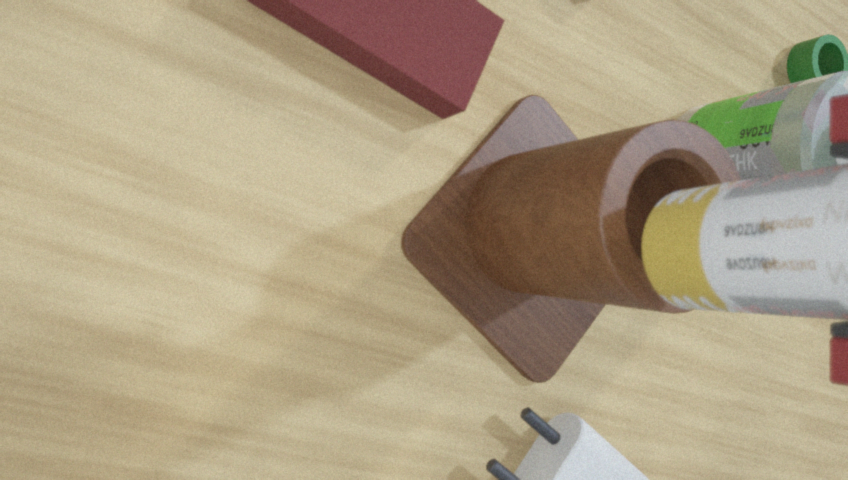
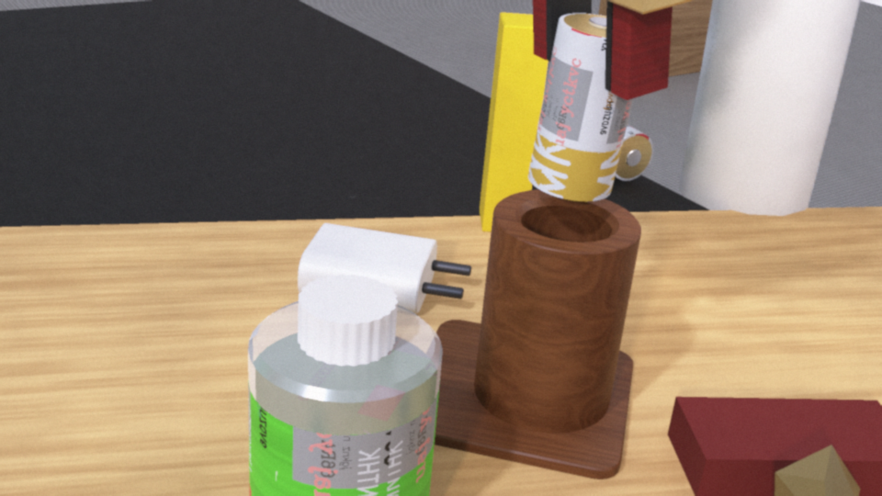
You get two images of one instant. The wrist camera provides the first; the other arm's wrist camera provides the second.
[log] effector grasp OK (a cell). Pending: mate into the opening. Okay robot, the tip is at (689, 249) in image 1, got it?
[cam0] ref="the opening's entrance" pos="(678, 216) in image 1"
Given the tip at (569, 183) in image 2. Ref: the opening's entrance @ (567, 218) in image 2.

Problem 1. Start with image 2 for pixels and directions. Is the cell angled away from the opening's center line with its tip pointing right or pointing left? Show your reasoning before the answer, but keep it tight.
Tip at (569, 183)
50 mm back along its center line: (603, 25)
If it were straight, that would be at (592, 23)
The difference has a component of 11.5 px right
At about 3.52 px/mm, that's 11.5 / 3.52 = 3.3 mm
Its tail end leans asin(3.3 / 50) = 4° that way, so its tip points left
Answer: Left

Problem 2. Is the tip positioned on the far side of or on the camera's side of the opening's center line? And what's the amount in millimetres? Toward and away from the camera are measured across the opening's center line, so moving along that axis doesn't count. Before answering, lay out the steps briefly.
Image 2: tip at (569, 183), opening at (567, 218)
Image 1: tip at (689, 249), opening at (678, 216)
Let g be the gap along the axis, d the offset away from image 2's camera, and s the offset to the right in image 2
s ≈ -0.9 mm
In image 2 it looks 10.8 mm out along the axis: 0.91 g + 0.41 d = 10.8
In image 1 it looks 1.8 mm out along the axis: 0.71 g - 0.47 d - 0.52 s = 1.8
Solving: g = 7.8 mm, d = 9.0 mm
Answer: Far side, 9.0 mm

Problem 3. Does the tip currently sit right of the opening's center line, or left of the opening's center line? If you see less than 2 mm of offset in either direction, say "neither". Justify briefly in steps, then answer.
Tip at (569, 183), opening at (567, 218)
Gap along the axis ≈ 7.8 mm
Pushed straight in, it lands at (565, 206)
Its miss has a component of 3.0 px left
Scale that way ≈ 3.26 px/mm
Offset = 3.0 / 3.26 = 0.9 mm
Answer: neither
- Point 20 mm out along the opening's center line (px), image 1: (754, 213)
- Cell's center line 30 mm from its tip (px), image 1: (816, 243)
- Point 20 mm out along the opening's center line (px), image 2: (576, 157)
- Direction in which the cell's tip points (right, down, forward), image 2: [-0.14, 0.87, 0.47]
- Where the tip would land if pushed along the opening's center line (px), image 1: (662, 249)

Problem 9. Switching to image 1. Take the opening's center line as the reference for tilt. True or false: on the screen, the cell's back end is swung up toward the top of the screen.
True

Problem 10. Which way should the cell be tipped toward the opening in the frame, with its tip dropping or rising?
rising

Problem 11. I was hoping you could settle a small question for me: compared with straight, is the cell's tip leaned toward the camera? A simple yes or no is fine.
No
